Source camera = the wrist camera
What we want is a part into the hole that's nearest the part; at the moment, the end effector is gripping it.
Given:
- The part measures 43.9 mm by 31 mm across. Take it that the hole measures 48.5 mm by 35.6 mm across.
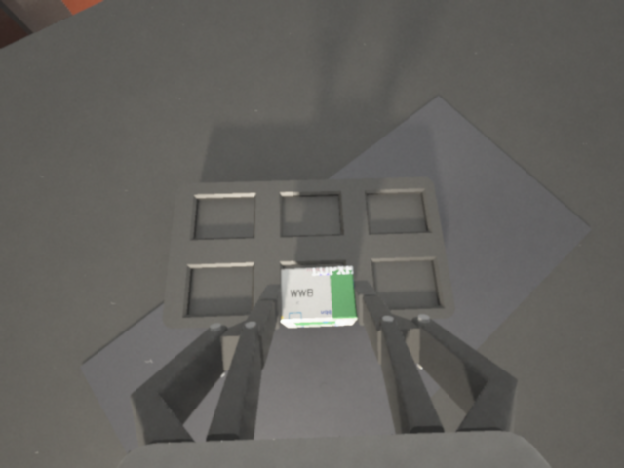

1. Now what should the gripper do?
Tilt the part's upper end 3° right and 8° toward the bottom of the picture, pivoting on its bottom. Shift the part 3.3 mm left and 12.9 mm toward the top of the picture. Then push it straight in.
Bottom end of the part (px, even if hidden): (318, 303)
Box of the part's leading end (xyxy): [289, 281, 350, 325]
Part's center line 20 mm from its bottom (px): (318, 298)
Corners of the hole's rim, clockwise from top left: (282, 264), (343, 262), (346, 309), (282, 311)
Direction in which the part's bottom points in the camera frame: [0.04, 0.41, 0.91]
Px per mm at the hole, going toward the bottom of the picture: 1.3
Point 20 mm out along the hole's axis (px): (314, 283)

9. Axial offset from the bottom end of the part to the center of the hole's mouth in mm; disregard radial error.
Unclear from nearly end-on: roughly 0 to 16 mm. A look from the side would help.
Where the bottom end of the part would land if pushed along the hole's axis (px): (318, 303)
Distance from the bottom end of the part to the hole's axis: 13.3 mm
